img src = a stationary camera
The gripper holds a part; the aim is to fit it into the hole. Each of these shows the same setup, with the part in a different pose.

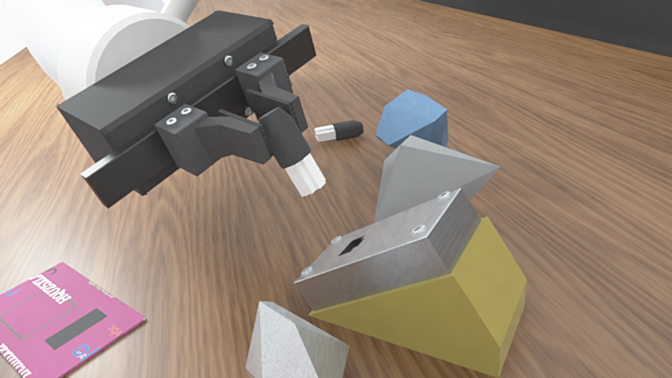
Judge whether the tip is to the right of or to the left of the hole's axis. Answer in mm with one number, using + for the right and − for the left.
0.6

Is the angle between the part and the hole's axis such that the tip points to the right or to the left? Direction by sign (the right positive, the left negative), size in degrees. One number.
-3

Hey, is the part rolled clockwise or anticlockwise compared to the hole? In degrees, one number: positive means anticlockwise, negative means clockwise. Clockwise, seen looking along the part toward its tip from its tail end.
-1

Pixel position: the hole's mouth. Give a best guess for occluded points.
x=351, y=245

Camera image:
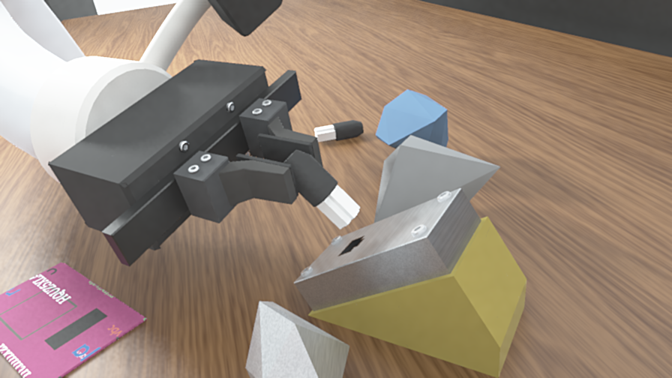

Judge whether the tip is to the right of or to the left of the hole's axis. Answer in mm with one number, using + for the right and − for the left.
6.5

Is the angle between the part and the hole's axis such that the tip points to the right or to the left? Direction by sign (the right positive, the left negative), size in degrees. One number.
12

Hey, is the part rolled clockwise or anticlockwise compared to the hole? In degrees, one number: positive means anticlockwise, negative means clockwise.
-8

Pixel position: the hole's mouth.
x=351, y=245
